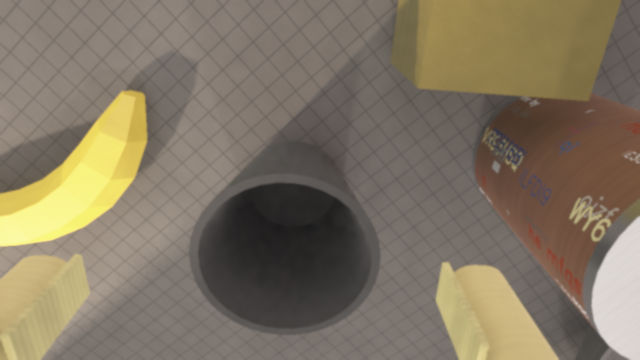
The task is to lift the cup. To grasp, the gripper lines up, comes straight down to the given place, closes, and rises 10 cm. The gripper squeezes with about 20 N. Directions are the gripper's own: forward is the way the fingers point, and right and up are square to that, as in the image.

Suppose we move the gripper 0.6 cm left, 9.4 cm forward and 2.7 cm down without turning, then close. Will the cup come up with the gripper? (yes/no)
no

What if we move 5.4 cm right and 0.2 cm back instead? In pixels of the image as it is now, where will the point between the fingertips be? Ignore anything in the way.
[495, 287]

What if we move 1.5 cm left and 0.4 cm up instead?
[198, 260]
